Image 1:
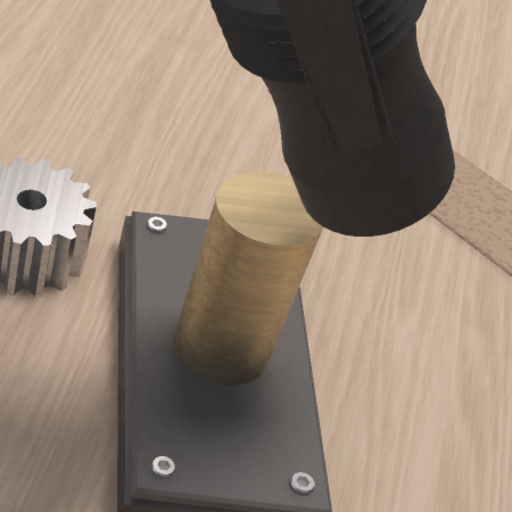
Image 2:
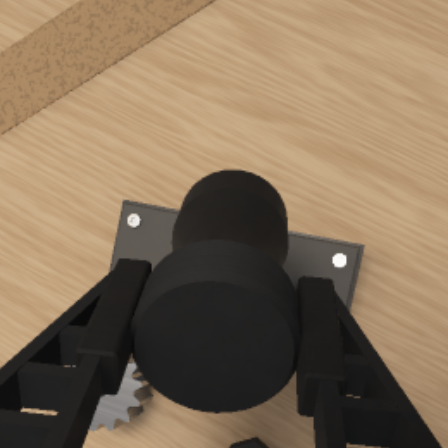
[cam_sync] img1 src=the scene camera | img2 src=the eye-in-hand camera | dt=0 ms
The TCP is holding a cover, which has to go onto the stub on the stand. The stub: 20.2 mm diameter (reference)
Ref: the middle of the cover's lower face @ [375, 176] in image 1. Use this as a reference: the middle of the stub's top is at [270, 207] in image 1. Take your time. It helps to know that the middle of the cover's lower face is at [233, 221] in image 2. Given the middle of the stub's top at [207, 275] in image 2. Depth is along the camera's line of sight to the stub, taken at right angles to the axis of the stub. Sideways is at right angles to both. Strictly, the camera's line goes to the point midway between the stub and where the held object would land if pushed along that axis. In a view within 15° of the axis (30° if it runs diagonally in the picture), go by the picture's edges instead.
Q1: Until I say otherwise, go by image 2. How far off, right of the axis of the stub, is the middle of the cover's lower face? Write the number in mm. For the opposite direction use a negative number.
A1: +9
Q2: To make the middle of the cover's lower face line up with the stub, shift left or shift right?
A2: Left
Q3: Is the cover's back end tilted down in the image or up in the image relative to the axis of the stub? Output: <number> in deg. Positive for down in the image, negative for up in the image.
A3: +30.9
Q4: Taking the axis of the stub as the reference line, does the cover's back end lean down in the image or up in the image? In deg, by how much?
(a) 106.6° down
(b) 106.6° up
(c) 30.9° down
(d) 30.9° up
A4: c
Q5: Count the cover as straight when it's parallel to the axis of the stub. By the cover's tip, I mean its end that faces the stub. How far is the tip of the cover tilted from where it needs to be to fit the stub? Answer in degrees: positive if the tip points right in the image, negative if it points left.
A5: -3.3°
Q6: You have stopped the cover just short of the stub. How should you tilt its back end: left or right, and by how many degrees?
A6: Left, 3.3°
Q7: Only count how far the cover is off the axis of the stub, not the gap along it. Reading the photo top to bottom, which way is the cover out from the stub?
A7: Toward the top
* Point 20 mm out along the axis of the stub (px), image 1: [301, 121]
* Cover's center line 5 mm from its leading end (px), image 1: [369, 158]
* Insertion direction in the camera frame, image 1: [-0.06, 0.67, 0.74]
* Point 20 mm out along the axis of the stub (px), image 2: [191, 271]
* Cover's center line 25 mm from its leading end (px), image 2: [225, 270]
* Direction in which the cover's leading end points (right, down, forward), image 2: [0.10, -0.54, 0.84]
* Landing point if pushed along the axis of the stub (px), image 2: [241, 229]
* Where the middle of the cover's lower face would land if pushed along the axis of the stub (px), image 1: [348, 238]
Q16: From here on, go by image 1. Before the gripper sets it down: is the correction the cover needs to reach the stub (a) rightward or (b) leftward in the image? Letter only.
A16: b
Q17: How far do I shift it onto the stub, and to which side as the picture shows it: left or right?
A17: 15 mm to the left
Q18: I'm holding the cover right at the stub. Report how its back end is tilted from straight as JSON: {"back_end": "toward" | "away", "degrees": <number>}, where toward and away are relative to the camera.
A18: {"back_end": "toward", "degrees": 20.5}
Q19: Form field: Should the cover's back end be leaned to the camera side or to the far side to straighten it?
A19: The back end should be leaned 20.5° to the far side.
